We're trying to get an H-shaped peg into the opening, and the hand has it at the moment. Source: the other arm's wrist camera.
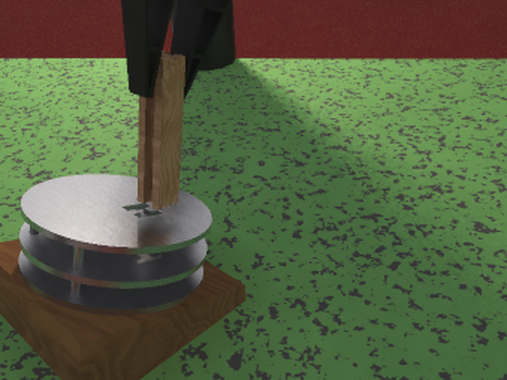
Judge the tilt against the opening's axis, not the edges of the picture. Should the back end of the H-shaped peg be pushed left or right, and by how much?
Right, 5°
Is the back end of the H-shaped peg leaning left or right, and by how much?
Left, 5°
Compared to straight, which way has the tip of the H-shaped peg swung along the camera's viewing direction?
Away from the camera
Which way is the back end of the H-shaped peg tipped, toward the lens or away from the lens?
Toward the lens
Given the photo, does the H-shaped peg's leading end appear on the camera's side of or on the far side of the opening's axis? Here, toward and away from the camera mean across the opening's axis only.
camera's side
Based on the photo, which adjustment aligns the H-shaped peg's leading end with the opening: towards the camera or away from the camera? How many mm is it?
6 mm away
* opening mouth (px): [143, 210]
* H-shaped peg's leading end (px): [157, 202]
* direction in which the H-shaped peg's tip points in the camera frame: [-0.07, 0.91, 0.41]
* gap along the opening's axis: 8 mm
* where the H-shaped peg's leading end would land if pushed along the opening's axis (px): [156, 215]
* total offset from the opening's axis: 10 mm
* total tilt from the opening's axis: 6 deg
